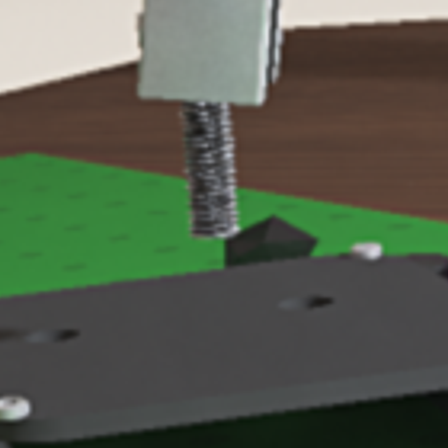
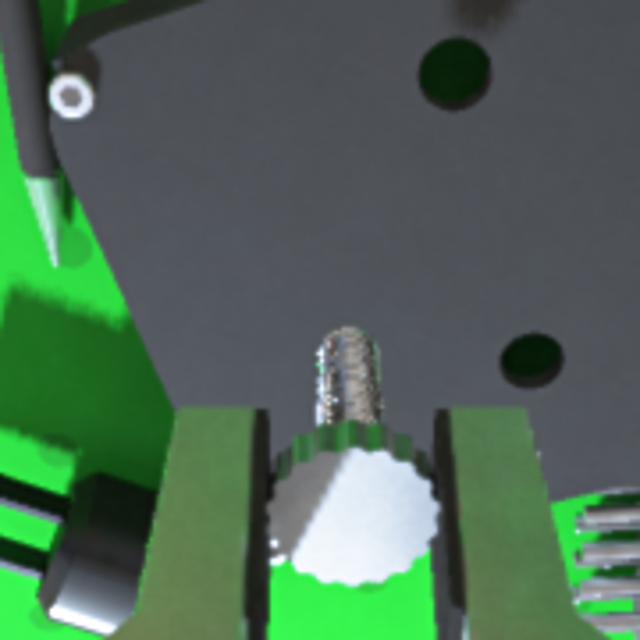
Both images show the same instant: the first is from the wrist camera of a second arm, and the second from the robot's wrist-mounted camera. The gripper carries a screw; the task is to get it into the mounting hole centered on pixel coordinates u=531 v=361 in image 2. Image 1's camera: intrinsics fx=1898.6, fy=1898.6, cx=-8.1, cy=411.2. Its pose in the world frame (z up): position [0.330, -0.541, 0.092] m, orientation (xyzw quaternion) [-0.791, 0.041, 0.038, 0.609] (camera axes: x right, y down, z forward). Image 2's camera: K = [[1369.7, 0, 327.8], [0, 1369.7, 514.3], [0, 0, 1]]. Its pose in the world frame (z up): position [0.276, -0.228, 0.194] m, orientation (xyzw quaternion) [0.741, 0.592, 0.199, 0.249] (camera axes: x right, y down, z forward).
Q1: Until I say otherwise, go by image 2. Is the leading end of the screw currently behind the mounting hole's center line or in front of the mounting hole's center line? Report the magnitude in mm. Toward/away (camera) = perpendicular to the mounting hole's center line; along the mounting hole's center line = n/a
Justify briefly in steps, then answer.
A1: Image 2: tip at (348, 352), mounting hole at (531, 361)
Image 1: tip at (214, 234), mounting hole at (306, 302)
Let g be the gap along the axis, d the offset away from image 2's camera, and s the offset to the right in image 2
s ≈ -24.7 mm
In image 2 it looks -6.7 mm out along the axis: 0.53 g + 0.84 d + 0.1 s = -6.7
In image 1 it looks 11.8 mm out along the axis: 0.98 g + 0.02 d + 0.21 s = 11.8
Solving: g = 17.7 mm, d = -16.2 mm
Answer: in front, 16.2 mm
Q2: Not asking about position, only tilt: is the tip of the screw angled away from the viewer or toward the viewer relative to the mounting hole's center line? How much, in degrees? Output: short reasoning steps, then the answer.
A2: Tip at (348, 352)
30 mm back along its center line: (352, 490)
If it were straight, that would be at (351, 488)
The difference has a component of 1.8 px away from the viewer
At about 7.2 px/mm, that's 1.8 / 7.2 = 0.2 mm
Its tail end leans asin(0.2 / 30) = 0° that way
Answer: 0 degrees
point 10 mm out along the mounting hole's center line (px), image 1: (302, 245)
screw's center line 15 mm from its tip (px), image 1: (207, 139)
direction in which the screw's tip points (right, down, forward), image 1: [0.10, 0.96, 0.26]
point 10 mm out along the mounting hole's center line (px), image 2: (540, 398)
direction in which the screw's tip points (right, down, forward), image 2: [0.00, -0.61, 0.79]
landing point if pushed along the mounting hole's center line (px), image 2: (346, 288)
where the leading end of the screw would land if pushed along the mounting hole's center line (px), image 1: (222, 344)
